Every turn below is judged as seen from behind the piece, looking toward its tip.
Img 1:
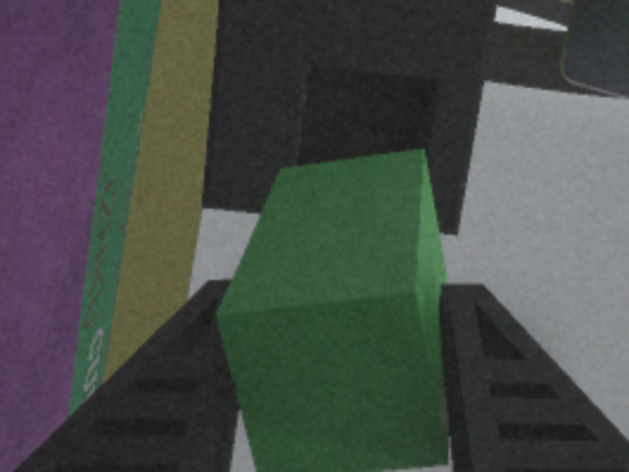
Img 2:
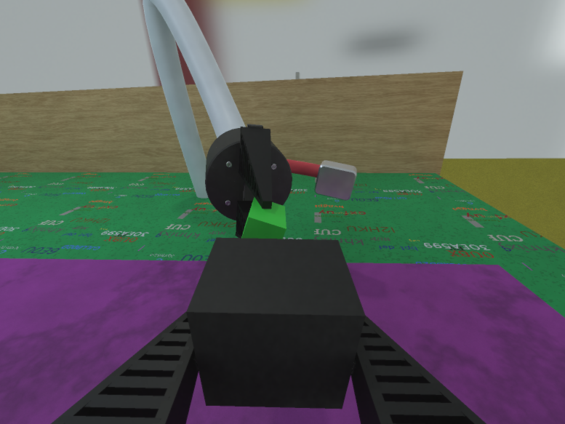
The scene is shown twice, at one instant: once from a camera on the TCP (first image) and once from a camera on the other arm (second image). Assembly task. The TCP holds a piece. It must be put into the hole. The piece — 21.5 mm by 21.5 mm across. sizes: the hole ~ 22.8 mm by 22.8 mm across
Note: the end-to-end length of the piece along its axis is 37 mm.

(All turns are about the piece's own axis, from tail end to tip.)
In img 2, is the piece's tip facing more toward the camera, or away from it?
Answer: Toward

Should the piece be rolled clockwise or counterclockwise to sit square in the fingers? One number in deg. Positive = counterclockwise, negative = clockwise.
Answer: -12.2
